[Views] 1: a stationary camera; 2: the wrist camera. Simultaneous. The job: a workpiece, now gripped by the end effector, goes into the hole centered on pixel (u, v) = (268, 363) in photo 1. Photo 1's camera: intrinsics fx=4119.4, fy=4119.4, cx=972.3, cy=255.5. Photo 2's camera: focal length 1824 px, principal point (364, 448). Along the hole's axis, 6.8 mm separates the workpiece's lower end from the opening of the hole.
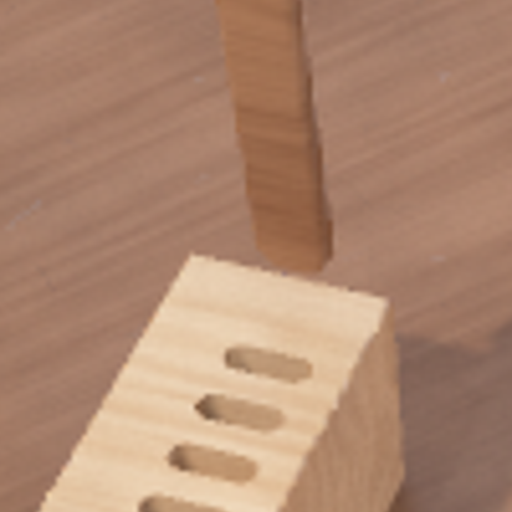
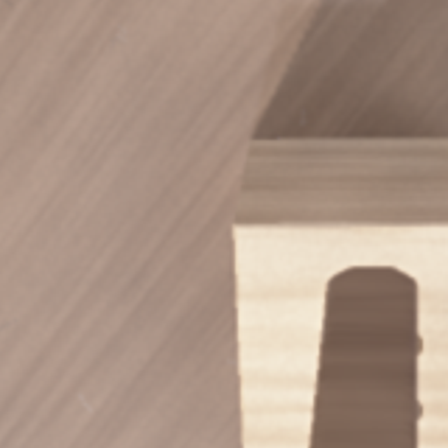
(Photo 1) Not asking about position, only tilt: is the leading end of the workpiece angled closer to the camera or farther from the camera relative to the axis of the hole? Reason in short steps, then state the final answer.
Leading end at (297, 265)
30 mm back along its center line: (274, 110)
If it were straight, that would be at (284, 103)
The difference has a component of 5.7 px closer to the camera
At about 5.02 px/mm, that's 5.7 / 5.02 = 1.1 mm
Its rear end leans asin(1.1 / 30) = 2° that way, so its leading end points farther from the camera
=> farther
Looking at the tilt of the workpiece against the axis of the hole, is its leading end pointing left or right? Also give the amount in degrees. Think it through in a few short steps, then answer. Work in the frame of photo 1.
Leading end at (297, 265)
30 mm back along its center line: (274, 110)
If it were straight, that would be at (284, 103)
The difference has a component of 10.3 px left
At about 7.64 px/mm, that's 10.3 / 7.64 = 1.3 mm
Its rear end leans asin(1.3 / 30) = 2° that way, so its leading end points right
=> right, 2°
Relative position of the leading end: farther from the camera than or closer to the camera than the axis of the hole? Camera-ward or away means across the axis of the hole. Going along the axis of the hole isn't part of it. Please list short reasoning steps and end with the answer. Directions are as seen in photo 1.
Photo 1: leading end at (297, 265), hole at (268, 363)
Photo 2: leading end at (373, 274), hole at (376, 345)
Let g be the gap along the axis, d the offset away from photo 1's camera, and s the offset to the right in photo 1
s ≈ 5.2 mm
In photo 1 it looks 13.1 mm out along the axis: 0.7 g + 0.71 d = 13.1
In photo 2 it looks -9.1 mm out along the axis: 0.4 g - 0.83 d - 0.39 s = -9.1
Solving: g = 6.8 mm, d = 11.8 mm
=> farther
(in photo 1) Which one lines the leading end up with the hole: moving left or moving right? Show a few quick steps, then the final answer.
Leading end at (297, 265), hole at (268, 363)
Gap along the axis ≈ 6.8 mm
Pushed straight in, it lands at (300, 300)
Its miss has a component of 38.1 px right
Scale that way ≈ 7.35 px/mm
Offset = 38.1 / 7.35 = 5.2 mm
=> left
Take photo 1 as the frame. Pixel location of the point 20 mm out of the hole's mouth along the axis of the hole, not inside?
(258, 258)
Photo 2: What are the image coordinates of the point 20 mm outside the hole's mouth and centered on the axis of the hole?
(376, 410)
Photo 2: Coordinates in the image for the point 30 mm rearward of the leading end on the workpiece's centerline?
(366, 385)
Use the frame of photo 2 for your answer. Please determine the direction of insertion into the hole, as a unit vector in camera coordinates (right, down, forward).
[0.00, -0.45, 0.89]
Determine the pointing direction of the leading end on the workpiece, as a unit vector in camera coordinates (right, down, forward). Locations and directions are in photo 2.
[0.03, -0.50, 0.86]
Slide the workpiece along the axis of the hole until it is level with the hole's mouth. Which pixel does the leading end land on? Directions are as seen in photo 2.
(373, 255)
